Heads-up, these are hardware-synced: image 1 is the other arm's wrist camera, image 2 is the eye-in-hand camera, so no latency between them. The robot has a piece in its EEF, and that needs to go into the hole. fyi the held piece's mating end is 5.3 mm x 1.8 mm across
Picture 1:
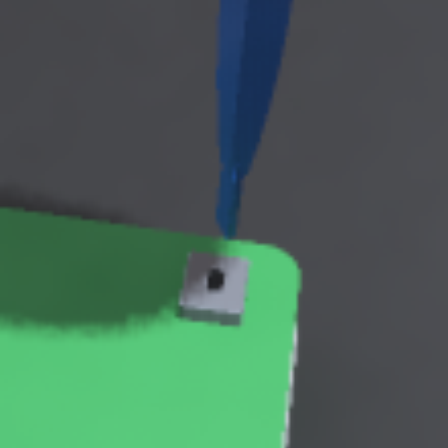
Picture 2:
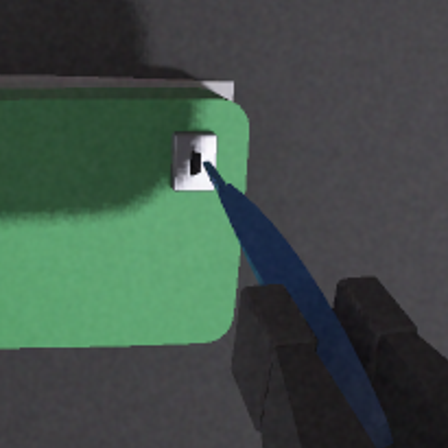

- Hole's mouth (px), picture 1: (215, 280)
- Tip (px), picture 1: (226, 229)
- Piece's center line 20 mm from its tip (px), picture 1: (237, 140)
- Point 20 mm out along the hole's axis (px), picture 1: (228, 186)
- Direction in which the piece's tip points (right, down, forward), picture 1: [-0.17, 0.68, 0.72]
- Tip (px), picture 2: (209, 169)
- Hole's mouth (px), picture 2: (195, 163)
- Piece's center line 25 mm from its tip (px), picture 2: (241, 216)
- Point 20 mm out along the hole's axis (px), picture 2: (218, 186)
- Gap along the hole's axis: 10.3 mm
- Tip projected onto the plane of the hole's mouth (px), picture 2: (198, 158)
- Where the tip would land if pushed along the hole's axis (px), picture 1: (219, 276)
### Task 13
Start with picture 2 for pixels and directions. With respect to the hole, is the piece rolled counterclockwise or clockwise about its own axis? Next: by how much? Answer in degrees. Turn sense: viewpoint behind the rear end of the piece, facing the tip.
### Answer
Counterclockwise, 28°
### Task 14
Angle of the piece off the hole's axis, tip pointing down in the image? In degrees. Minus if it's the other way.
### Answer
-7
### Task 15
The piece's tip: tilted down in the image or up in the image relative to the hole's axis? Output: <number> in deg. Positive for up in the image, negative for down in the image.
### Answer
7
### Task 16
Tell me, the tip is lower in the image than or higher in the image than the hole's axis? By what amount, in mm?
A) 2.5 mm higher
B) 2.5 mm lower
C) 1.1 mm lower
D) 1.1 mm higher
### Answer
D
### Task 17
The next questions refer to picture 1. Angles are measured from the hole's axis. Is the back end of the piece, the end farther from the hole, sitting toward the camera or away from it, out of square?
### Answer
Toward the camera
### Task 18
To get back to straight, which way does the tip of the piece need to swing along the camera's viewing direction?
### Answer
Toward the camera
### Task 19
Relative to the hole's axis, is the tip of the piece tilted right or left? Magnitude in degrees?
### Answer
0°
